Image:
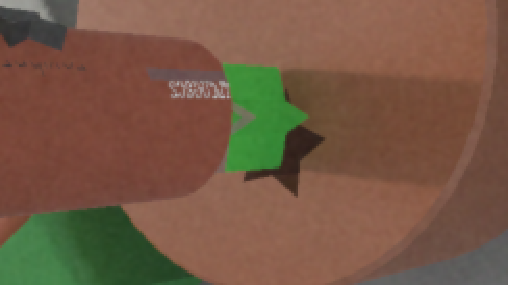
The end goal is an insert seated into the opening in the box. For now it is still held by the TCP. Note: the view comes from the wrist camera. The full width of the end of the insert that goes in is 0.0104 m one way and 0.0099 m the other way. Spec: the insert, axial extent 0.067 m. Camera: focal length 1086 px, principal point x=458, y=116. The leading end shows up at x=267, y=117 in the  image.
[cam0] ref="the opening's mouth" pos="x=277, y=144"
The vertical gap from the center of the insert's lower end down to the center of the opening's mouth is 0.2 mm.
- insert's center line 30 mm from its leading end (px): x=46, y=120
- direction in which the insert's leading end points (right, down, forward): [0.43, -0.01, 0.90]
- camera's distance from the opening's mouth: 11.5 cm
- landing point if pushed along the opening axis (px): x=268, y=117
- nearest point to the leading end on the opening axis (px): x=276, y=144

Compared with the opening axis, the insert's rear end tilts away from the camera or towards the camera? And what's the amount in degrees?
towards, 1°

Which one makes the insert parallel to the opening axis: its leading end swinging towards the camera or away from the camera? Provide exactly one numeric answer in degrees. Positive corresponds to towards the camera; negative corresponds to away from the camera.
1

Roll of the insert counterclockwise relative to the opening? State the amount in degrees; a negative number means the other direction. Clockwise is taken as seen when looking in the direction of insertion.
-5

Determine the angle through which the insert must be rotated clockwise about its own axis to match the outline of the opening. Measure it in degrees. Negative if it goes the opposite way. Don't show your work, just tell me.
-5

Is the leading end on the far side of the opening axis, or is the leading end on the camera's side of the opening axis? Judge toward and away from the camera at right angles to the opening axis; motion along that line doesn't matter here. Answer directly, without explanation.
far side

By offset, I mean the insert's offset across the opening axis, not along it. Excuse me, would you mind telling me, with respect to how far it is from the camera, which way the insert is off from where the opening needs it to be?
Too far from the camera
